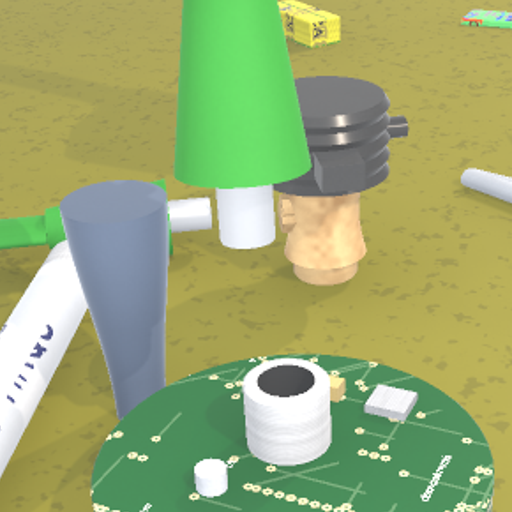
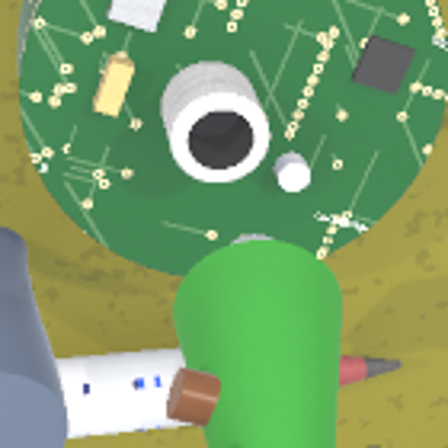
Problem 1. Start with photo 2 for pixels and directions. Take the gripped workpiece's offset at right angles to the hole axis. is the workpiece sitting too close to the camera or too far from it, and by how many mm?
too far from the camera, 4.8 mm
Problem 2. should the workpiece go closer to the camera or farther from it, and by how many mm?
closer to the camera, 4.8 mm
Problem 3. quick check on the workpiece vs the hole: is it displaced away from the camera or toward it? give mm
away from the camera, 4.8 mm
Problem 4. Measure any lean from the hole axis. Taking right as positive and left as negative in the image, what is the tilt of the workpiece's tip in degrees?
7.0°
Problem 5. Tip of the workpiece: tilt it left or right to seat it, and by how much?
Left by 7.0°
